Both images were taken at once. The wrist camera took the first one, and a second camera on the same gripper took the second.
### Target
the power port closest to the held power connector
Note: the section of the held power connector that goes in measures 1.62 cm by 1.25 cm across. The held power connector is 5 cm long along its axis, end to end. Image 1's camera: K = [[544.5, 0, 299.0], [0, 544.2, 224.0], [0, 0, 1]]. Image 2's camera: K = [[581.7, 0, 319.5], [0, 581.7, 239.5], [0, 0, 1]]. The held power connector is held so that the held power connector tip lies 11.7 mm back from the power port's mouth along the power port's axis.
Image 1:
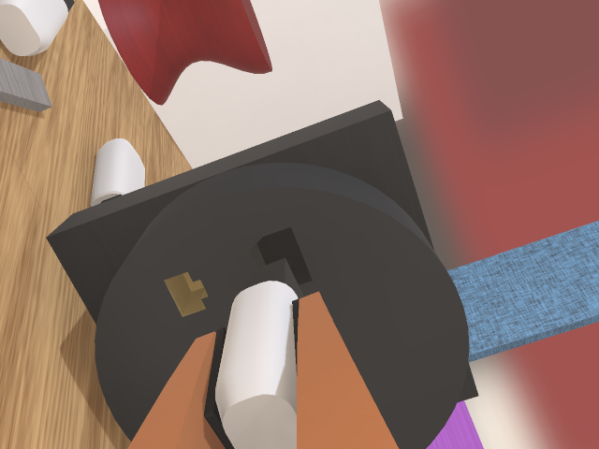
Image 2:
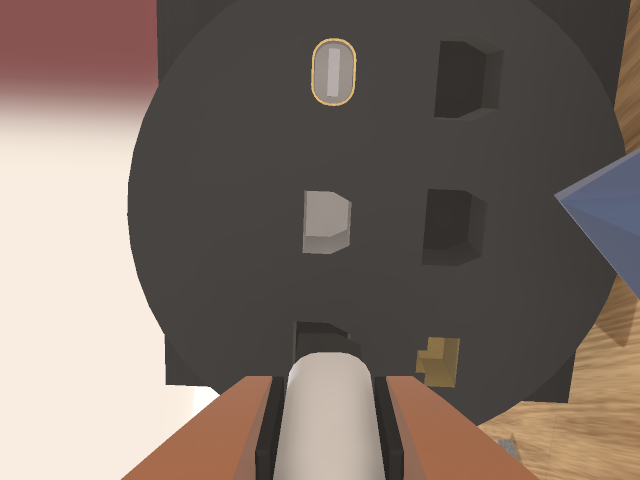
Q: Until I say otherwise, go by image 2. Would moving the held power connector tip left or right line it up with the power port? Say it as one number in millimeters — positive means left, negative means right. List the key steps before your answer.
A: Tip at [329, 369], power port at [321, 357]
Gap along the axis ≈ 11.7 mm
Pushed straight in, it lands at [329, 346]
Its miss has a component of 8.7 px right
Scale that way ≈ 4.4 px/mm
Offset = 8.7 / 4.4 = 2.0 mm
Final answer: +2.0
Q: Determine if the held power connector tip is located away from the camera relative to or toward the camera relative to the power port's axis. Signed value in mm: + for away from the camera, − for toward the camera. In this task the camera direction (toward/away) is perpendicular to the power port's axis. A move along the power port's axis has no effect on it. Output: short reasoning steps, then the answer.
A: Image 2: tip at [329, 369], power port at [321, 357]
Image 1: tip at [275, 293], power port at [279, 262]
Let g be the gap along the axis, d the offset away from image 2's camera, and s the offset to the right in image 2
s ≈ 2.0 mm
In image 2 it looks 2.4 mm out along the axis: 0.42 g + 0.91 d - 0.02 s = 2.4
In image 1 it looks 7.8 mm out along the axis: 0.41 g - 0.83 d + 0.37 s = 7.8
Solving: g = 11.7 mm, d = -2.7 mm
Final answer: -2.7
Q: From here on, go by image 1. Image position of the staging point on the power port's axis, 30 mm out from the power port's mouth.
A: [277, 319]
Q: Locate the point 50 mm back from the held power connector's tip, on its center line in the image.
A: [268, 435]
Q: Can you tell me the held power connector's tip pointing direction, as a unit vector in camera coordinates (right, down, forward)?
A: [-0.02, -0.35, 0.94]
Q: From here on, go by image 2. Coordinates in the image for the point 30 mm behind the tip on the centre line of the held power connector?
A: [329, 455]
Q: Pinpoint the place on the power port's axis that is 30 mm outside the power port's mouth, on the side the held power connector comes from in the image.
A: [318, 429]
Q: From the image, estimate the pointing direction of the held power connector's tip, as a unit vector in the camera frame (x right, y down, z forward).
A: [0.02, -0.24, 0.97]
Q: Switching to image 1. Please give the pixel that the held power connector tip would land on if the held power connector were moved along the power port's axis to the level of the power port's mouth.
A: [276, 273]
